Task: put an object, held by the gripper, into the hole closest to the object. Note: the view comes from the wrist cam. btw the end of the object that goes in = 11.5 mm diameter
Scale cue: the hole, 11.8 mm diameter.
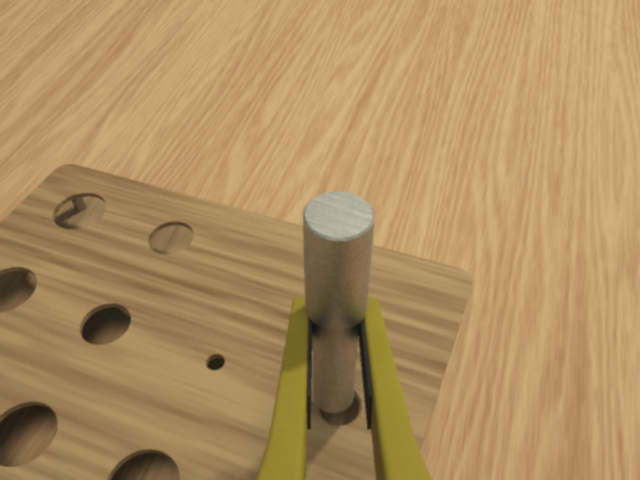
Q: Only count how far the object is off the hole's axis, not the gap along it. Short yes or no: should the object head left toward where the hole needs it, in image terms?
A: No
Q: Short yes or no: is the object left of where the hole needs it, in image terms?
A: Yes
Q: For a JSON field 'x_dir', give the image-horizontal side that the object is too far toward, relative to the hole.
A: left
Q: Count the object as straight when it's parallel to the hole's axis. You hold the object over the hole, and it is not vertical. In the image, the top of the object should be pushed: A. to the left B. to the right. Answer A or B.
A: A
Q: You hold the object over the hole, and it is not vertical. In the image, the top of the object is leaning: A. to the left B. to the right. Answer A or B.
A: B
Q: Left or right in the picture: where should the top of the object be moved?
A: Left
